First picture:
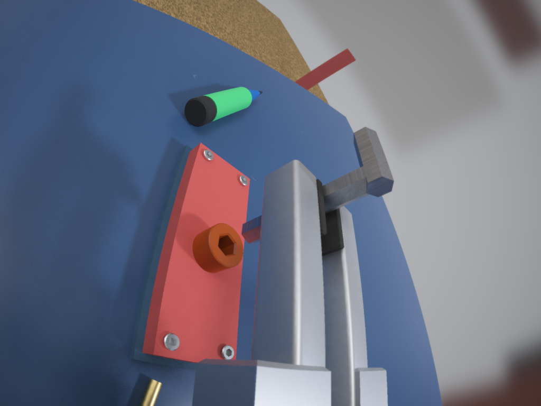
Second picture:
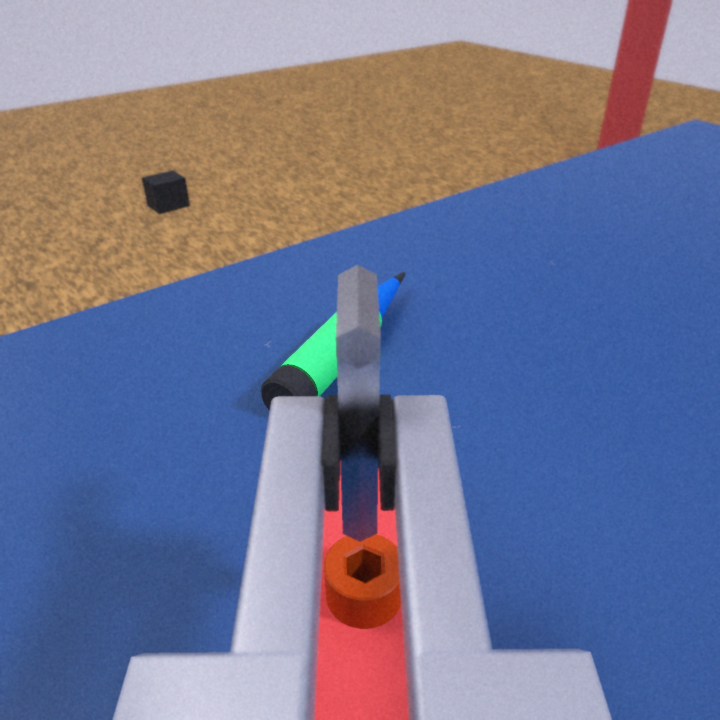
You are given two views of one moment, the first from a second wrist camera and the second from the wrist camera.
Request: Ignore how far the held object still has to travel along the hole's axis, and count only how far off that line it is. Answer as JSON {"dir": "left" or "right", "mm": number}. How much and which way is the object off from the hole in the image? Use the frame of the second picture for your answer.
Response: {"dir": "left", "mm": 0.9}
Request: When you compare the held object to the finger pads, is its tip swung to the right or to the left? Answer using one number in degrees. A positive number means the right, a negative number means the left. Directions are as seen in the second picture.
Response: 0
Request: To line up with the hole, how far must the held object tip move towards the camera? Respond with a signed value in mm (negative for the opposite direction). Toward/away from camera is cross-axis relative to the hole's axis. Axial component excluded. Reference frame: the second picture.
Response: 0.0
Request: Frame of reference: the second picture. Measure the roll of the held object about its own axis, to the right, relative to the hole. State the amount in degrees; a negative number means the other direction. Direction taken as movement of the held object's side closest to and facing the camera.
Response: -2
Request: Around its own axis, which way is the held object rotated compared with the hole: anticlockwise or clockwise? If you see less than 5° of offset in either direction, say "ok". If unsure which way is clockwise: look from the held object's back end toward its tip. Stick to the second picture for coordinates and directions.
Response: ok
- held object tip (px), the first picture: (248, 233)
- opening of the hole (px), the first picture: (227, 244)
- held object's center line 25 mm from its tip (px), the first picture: (306, 207)
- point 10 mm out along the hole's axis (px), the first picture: (245, 236)
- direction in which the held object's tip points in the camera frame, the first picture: [-0.76, 0.38, 0.53]
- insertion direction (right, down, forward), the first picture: [-0.76, 0.38, 0.53]
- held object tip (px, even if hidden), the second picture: (359, 527)
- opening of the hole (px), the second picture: (364, 563)
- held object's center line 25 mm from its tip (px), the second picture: (359, 439)
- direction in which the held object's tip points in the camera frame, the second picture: [0.01, 0.81, 0.58]
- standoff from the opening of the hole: 12.1 mm
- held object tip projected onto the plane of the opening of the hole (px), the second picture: (360, 563)
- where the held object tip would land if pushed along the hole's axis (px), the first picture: (225, 243)
